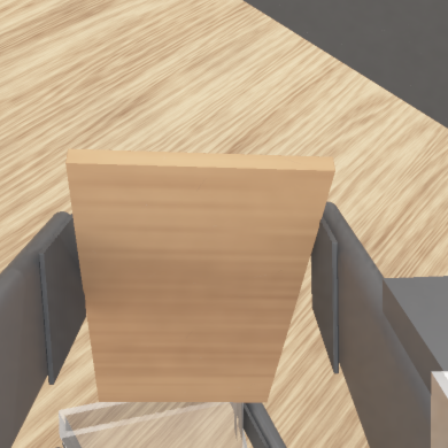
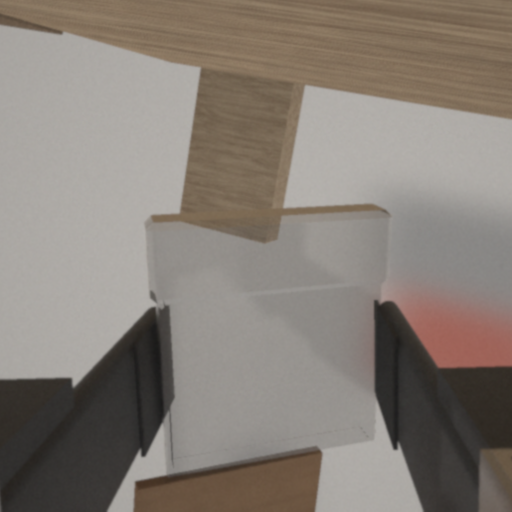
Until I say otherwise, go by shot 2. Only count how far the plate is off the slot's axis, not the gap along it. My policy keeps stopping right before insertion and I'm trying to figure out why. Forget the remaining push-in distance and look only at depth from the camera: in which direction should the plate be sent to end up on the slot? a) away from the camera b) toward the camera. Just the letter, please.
a

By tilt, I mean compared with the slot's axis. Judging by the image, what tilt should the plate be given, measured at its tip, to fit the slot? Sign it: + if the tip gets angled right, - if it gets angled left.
-6°

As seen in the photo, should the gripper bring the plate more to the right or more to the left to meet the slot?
It should bring it more to the right.

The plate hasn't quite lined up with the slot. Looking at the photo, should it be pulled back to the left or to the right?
It should be pulled back to the right.

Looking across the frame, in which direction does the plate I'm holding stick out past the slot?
To the left.
